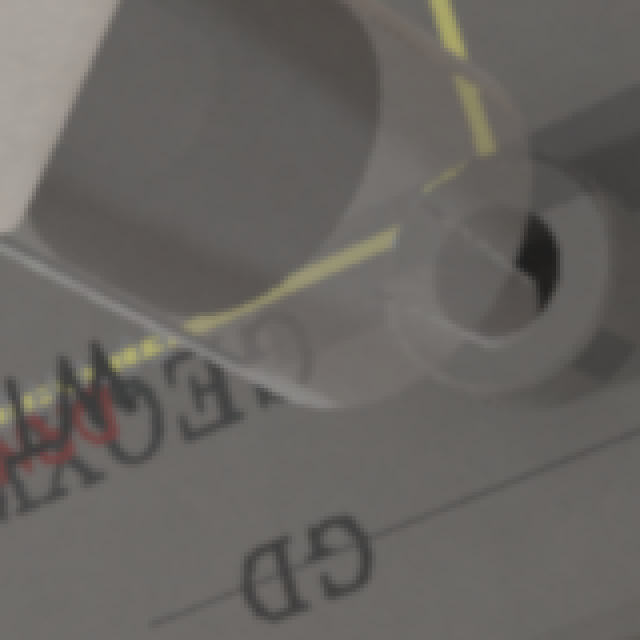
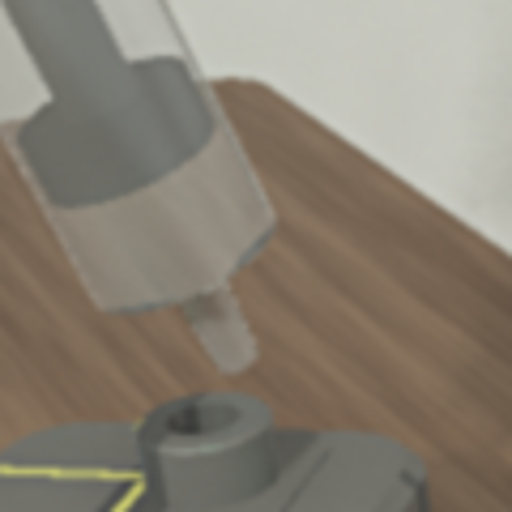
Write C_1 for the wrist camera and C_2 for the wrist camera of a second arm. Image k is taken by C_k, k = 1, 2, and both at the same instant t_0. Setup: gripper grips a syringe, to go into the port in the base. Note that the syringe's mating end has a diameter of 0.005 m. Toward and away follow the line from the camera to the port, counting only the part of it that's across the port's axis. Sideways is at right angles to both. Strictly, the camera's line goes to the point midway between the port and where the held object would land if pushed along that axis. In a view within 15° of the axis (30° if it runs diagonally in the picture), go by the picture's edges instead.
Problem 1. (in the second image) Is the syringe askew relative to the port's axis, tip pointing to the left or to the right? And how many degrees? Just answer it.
Right, 16.9 degrees
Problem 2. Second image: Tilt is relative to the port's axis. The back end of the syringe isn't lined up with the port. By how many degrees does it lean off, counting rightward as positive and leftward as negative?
-16.9°
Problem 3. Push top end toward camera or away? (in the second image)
away
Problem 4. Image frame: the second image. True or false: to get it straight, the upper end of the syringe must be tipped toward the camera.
False
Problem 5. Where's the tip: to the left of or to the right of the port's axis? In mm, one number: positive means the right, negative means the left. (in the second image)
4.3
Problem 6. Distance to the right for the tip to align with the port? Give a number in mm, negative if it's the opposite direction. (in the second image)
-4.3
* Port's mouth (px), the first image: (496, 270)
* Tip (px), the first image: (505, 310)
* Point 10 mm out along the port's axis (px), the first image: (424, 235)
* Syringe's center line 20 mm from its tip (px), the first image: (269, 170)
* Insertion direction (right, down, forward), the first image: [0.56, 0.05, 0.83]
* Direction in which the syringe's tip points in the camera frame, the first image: [0.71, 0.23, 0.66]
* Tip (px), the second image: (239, 361)
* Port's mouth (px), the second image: (202, 419)
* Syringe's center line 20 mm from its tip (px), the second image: (145, 183)
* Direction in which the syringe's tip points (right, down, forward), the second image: [0.32, 0.80, 0.51]
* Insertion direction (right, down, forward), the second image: [0.05, 0.90, 0.44]
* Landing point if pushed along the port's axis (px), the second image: (247, 414)
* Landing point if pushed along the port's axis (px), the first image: (543, 328)
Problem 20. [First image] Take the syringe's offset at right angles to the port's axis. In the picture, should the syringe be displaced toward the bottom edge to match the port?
No
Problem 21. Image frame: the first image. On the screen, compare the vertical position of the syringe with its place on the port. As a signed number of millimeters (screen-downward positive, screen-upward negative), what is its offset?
+1.6 mm
